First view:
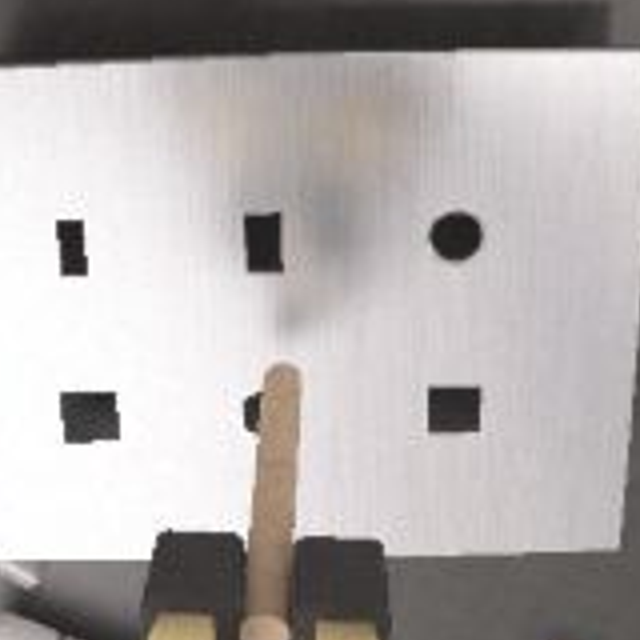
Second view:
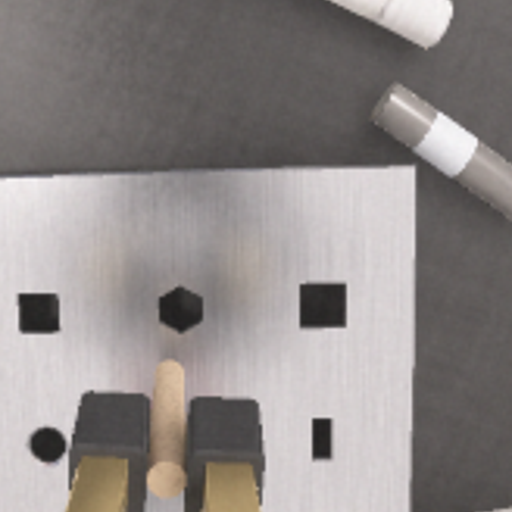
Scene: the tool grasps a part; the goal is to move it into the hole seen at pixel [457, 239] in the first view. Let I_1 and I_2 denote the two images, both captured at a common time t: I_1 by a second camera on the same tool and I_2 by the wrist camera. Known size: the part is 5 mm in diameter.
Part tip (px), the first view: (282, 379)
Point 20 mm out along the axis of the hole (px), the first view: (472, 305)
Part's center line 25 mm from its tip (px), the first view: (274, 489)
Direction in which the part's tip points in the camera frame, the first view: [0.04, -0.46, 0.89]
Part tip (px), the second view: (169, 374)
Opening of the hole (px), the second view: (47, 446)
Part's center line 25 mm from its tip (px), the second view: (168, 419)
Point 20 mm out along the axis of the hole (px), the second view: (32, 489)
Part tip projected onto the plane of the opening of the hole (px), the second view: (170, 361)
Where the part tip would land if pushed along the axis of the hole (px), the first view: (283, 352)
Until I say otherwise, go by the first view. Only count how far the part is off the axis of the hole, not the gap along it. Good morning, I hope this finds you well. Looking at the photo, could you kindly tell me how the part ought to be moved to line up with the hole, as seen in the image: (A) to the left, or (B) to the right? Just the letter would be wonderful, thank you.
B
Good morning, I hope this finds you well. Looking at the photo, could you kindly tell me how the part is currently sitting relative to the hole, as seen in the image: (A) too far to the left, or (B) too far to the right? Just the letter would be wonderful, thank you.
A
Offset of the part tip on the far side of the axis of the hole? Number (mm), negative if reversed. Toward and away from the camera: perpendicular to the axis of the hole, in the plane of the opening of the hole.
14.2
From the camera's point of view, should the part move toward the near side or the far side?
Toward the near side.
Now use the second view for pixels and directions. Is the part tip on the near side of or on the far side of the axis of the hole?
Near side
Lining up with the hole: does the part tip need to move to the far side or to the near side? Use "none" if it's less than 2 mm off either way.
Far side
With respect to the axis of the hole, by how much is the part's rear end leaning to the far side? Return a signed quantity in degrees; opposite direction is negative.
-2
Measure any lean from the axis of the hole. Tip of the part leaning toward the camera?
No
